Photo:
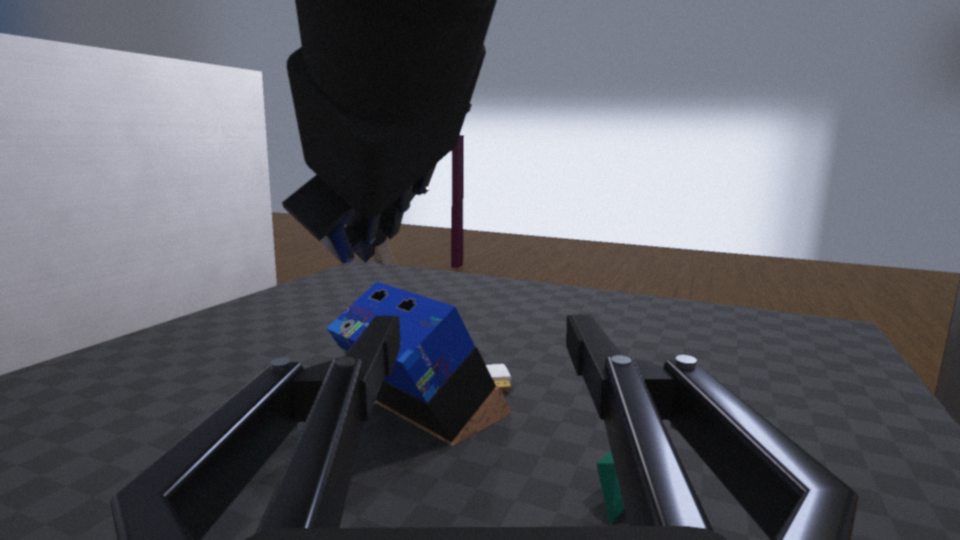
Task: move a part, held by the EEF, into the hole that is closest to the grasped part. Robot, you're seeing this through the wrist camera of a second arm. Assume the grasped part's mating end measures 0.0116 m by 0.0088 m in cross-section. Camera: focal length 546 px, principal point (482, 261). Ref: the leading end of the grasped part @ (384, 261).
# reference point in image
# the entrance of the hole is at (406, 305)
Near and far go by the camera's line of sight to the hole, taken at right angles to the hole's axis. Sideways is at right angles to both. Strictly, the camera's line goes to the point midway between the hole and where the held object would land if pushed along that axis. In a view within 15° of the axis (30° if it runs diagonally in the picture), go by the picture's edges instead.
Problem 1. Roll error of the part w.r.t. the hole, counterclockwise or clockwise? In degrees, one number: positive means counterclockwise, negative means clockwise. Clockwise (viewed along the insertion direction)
-6

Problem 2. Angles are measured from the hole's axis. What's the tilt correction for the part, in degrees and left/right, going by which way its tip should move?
6° right

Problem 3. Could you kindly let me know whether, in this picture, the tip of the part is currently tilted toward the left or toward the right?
The tip is tilted toward the left.

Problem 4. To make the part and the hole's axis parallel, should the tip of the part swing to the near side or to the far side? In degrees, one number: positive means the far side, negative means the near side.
1

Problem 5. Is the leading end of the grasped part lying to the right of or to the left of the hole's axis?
right

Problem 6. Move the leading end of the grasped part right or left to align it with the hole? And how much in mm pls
left, 1.6 mm
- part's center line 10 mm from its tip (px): (378, 248)
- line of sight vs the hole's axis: 56 degrees
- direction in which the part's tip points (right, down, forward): [0.25, 0.82, 0.52]
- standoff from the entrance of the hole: 33.1 mm
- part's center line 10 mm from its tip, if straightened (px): (377, 249)
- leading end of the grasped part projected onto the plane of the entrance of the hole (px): (407, 301)
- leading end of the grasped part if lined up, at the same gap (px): (383, 265)
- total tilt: 6 degrees
